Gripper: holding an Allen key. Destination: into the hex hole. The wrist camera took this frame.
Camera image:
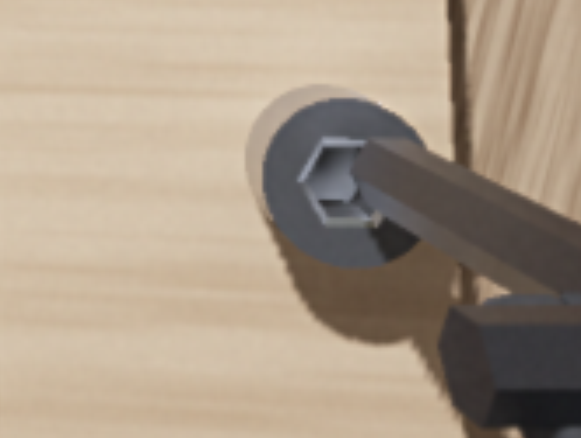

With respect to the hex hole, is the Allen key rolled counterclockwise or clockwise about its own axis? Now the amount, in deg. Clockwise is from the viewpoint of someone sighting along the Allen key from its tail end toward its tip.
0.0 deg
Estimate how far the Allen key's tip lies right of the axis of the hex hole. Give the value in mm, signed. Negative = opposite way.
3
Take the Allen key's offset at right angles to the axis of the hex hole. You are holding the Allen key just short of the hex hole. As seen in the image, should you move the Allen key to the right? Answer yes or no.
No
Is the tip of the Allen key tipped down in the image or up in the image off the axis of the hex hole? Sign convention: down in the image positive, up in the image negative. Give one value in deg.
-2.9
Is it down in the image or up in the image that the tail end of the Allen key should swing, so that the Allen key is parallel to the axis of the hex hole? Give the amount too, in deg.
2.9 deg up
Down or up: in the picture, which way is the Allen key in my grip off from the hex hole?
up
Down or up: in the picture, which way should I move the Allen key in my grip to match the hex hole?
down
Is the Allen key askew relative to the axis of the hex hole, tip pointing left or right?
Left
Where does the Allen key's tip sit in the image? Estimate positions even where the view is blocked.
[385, 171]
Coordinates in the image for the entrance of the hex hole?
[349, 182]
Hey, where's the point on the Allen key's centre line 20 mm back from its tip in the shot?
[474, 220]
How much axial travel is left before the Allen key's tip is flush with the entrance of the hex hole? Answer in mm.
6 mm
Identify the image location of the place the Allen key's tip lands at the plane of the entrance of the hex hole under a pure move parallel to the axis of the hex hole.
[372, 161]
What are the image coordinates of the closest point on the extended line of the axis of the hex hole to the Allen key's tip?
[361, 192]
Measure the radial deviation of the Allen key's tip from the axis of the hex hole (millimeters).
4
